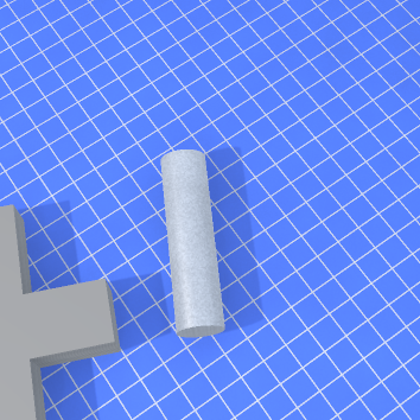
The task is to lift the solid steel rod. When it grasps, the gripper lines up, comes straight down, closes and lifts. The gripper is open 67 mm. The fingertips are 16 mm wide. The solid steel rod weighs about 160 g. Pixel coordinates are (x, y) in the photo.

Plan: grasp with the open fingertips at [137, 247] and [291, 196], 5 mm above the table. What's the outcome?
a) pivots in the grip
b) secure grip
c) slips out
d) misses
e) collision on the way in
b
